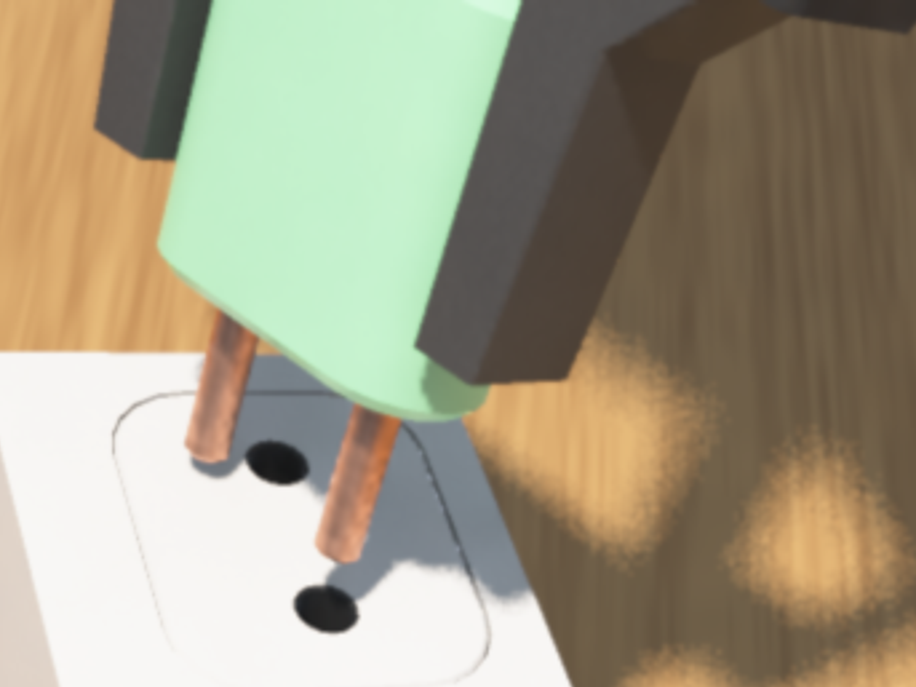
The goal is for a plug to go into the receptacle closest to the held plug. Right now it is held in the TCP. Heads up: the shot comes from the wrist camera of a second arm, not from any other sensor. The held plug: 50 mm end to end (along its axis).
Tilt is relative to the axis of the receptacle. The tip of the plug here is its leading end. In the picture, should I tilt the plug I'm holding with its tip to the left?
No
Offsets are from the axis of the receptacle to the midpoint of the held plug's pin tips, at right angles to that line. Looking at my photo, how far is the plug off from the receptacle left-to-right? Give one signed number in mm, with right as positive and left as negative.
-3.6 mm
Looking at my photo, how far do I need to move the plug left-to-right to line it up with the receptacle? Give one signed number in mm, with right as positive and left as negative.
+3.6 mm
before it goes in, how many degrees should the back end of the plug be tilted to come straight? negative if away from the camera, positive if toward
+19°
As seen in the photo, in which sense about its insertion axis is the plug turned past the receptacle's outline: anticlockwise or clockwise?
anticlockwise
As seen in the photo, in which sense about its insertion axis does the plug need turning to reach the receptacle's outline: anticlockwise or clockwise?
clockwise
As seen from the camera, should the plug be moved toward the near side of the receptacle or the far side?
far
